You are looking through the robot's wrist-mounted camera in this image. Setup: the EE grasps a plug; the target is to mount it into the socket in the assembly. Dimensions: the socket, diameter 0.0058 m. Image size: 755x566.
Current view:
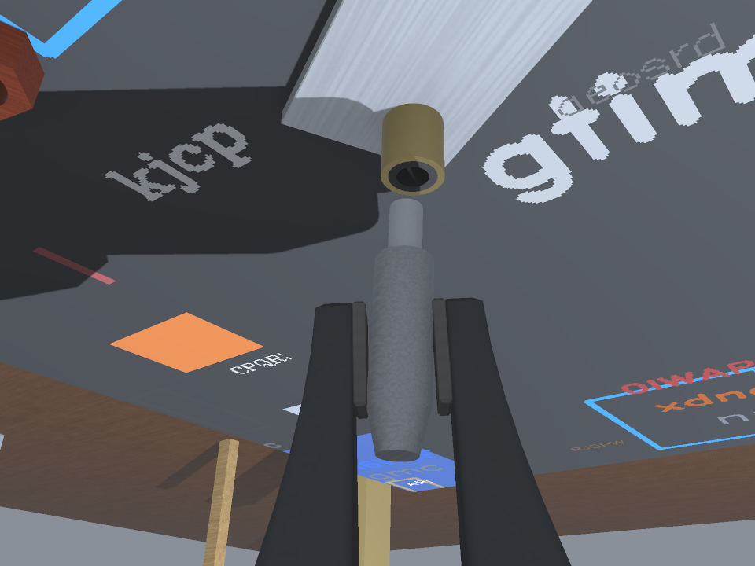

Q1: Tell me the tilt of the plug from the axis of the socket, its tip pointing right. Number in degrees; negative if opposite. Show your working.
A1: Tip at [406, 204]
30 mm back along its center line: [400, 373]
If it were straight, that would be at [405, 374]
The difference has a component of 4.8 px left
At about 6.92 px/mm, that's 4.8 / 6.92 = 0.7 mm
Its tail end leans asin(0.7 / 30) = 1° that way, so its tip points right
=> +1
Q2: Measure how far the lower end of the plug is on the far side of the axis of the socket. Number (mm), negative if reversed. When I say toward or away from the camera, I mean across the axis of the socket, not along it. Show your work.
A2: Tip at [406, 204], socket at [412, 176]
Gap along the axis ≈ 9.0 mm
Pushed straight in, it lands at [406, 160]
Its miss has a component of 15.9 px toward the camera
Scale that way ≈ 3.57 px/mm
Offset = 15.9 / 3.57 = 4.5 mm
=> -4.5
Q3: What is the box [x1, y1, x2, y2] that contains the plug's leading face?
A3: [395, 197, 418, 210]
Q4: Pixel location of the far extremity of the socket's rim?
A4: [412, 186]
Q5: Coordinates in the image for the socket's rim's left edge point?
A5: [396, 176]
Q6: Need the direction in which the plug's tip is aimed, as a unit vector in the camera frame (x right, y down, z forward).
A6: [0.05, -0.87, 0.49]
